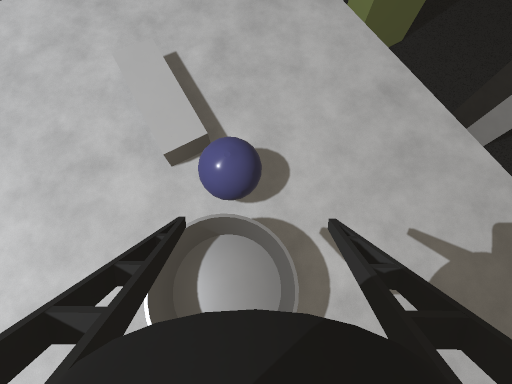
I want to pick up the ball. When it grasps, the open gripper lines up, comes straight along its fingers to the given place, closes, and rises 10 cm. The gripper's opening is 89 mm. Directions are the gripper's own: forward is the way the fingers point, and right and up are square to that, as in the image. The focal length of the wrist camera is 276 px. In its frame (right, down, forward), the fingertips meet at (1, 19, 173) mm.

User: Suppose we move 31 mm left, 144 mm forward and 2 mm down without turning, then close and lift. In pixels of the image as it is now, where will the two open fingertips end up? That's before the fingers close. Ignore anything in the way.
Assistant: (190, 175) and (269, 176)

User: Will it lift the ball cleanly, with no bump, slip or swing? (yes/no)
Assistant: yes
